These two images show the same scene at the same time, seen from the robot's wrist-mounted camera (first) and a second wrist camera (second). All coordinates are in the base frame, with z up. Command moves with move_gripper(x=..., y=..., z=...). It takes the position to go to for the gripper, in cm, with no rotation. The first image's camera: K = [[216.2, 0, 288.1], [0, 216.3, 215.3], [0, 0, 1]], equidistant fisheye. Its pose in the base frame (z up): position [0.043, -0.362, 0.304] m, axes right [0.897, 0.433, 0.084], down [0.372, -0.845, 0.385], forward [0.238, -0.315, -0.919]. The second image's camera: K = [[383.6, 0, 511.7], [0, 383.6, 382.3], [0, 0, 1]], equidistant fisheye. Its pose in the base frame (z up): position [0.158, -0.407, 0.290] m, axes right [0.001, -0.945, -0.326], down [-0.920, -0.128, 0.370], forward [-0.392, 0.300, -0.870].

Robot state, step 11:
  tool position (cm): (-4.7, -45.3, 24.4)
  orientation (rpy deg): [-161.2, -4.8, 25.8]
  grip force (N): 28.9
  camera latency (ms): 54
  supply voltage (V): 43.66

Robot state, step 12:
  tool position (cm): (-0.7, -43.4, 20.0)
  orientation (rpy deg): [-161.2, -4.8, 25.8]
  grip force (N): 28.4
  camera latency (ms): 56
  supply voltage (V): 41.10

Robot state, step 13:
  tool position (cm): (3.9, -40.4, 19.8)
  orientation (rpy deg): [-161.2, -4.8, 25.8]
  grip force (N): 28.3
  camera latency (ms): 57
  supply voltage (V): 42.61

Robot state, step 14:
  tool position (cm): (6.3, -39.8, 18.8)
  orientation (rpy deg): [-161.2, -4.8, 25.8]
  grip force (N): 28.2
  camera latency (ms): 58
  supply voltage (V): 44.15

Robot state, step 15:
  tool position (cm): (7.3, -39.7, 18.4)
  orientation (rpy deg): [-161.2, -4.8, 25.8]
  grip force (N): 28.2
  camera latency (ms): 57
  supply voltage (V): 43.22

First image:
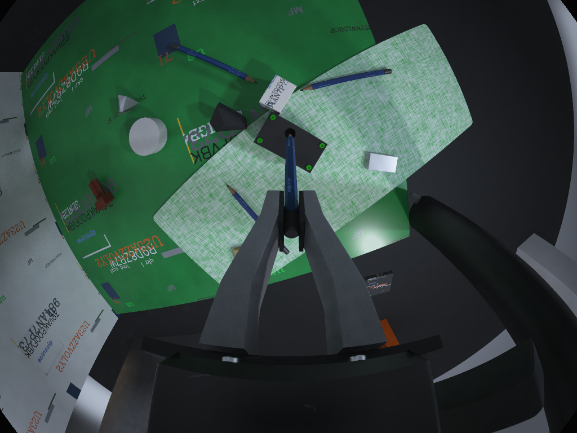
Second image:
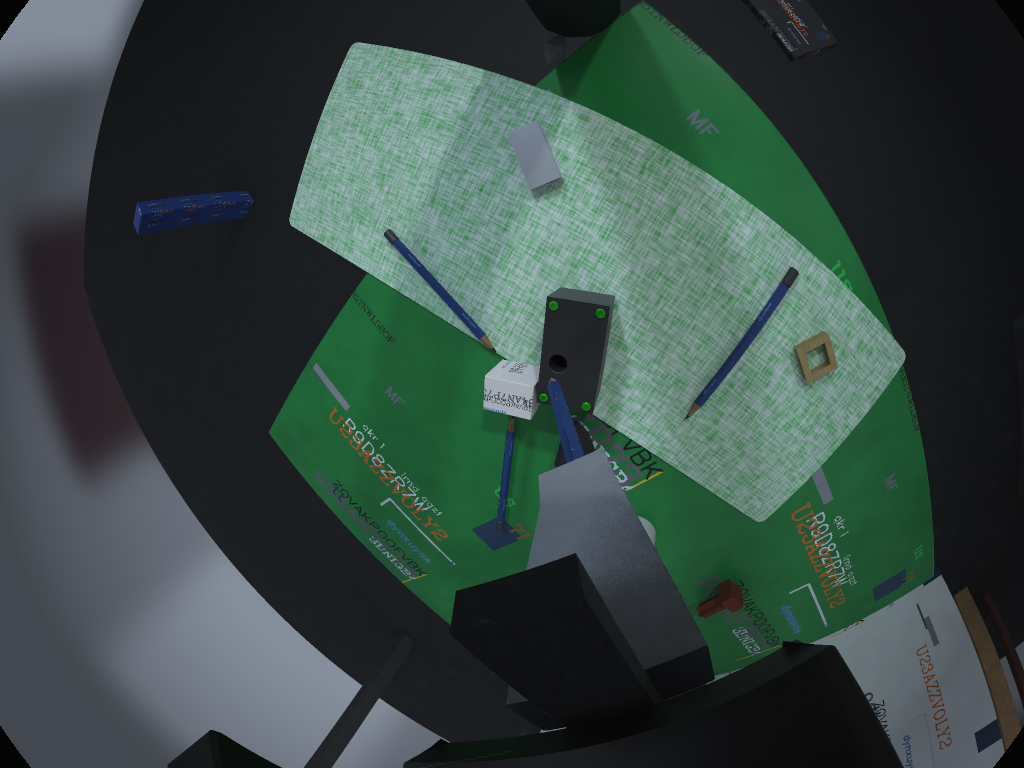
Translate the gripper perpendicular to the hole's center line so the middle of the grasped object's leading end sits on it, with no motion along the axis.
move_gripper(x=7.5, y=-39.6, z=18.4)
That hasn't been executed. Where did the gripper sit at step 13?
(3.9, -40.4, 19.8)
